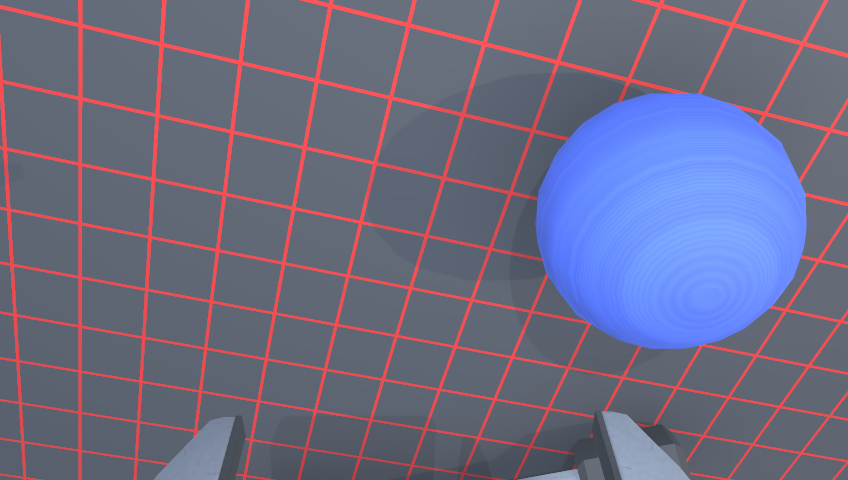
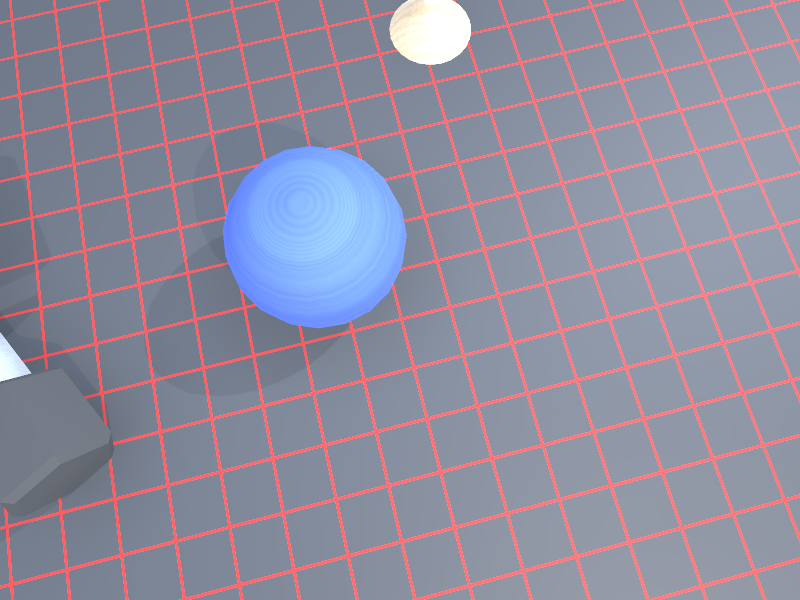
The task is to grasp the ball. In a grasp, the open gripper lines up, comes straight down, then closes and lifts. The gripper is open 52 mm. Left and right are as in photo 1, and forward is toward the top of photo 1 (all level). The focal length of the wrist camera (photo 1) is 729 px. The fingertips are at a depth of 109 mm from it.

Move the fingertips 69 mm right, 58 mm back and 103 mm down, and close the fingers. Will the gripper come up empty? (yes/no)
yes

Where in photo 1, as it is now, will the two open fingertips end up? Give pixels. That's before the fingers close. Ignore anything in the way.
(554, 303) and (720, 301)
